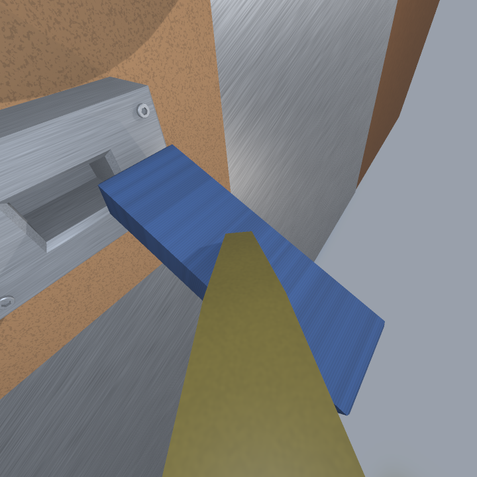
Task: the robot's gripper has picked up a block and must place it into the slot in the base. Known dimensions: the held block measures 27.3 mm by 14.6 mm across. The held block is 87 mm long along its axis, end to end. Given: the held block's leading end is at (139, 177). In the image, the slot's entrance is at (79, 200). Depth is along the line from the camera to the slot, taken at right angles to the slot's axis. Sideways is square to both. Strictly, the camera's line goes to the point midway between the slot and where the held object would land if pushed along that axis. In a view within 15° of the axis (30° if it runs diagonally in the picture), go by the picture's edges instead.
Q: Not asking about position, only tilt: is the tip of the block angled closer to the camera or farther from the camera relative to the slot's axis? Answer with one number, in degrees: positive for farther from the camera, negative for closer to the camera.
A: -20.0
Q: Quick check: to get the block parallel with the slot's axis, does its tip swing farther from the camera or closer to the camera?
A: Farther
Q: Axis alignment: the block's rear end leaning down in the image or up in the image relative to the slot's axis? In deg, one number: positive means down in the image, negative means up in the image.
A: +8.9
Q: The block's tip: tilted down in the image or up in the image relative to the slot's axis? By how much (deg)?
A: 8.9 degrees up
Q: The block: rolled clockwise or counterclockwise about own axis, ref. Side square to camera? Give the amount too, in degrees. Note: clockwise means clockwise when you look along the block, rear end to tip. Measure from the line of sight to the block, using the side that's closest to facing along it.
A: 24.9 degrees clockwise
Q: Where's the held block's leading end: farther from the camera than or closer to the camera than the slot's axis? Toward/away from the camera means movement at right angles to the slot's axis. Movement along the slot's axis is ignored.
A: Farther
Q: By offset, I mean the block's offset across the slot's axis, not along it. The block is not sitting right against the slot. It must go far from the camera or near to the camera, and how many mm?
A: Near to the camera, by 7.5 mm.
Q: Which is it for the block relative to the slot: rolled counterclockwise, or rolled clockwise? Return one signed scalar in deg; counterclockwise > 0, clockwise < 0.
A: 0.0
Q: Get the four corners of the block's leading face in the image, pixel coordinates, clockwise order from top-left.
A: (99, 183), (168, 146), (169, 172), (110, 208)
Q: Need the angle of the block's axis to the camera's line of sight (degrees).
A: 56.0
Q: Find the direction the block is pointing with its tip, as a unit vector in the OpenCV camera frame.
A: [-0.75, -0.65, 0.14]
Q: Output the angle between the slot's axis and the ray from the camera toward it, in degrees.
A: 30.4
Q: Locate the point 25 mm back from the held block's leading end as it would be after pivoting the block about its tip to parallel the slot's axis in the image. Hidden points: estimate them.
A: (190, 205)
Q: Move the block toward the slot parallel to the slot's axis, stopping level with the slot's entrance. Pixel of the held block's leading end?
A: (129, 171)
